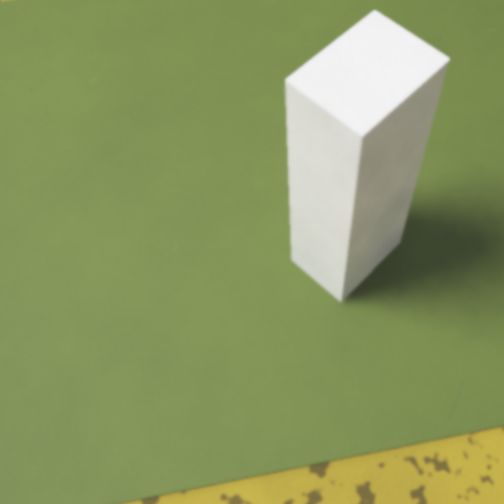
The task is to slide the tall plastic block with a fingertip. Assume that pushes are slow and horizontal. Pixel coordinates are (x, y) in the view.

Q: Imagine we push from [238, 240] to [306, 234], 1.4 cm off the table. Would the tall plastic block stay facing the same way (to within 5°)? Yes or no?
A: Yes
